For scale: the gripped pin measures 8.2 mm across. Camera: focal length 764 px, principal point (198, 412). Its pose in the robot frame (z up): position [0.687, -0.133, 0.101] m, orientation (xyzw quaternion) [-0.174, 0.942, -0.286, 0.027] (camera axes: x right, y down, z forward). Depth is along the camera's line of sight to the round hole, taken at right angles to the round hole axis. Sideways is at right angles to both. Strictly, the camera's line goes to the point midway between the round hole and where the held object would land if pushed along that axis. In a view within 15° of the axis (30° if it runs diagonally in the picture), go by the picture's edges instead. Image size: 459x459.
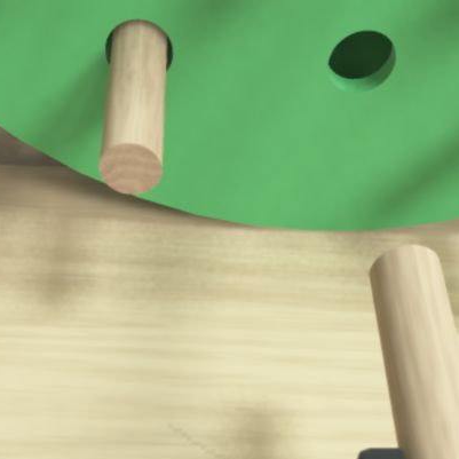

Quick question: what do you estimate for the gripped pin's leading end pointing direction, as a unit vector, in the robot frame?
[0.34, -0.94, 0.00]
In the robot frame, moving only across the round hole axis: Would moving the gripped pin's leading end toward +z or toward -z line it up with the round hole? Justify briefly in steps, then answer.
Move to the right ≈ -0.1 mm, along [-0.86, -0.32, 0.39]
Move away from the viewer ≈ 1.0 mm, along [-0.37, -0.13, -0.92]
z: -0.1 × 0.39 + 1.0 × -0.92 = -1.0 mm
Answer: -z
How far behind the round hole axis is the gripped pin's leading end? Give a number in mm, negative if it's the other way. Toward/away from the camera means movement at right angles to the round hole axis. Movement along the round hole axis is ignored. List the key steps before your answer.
Leading end at (404, 270), round hole at (361, 62)
Gap along the axis ≈ 43.9 mm
Pushed straight in, it lands at (361, 56)
Its miss has a component of 5.7 px toward the viewer
Scale that way ≈ 5.9 px/mm
Offset = 5.7 / 5.9 = 1.0 mm
Answer: -1.0
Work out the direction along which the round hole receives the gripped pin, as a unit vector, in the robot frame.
[0.34, -0.94, 0.00]
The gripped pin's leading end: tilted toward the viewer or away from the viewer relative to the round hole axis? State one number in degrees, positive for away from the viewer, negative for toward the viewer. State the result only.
0
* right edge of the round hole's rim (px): (395, 51)
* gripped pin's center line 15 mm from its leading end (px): (424, 371)
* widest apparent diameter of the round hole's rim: 72 px
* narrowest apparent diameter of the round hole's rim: 58 px
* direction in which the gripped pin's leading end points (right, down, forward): [0.00, -0.84, 0.55]
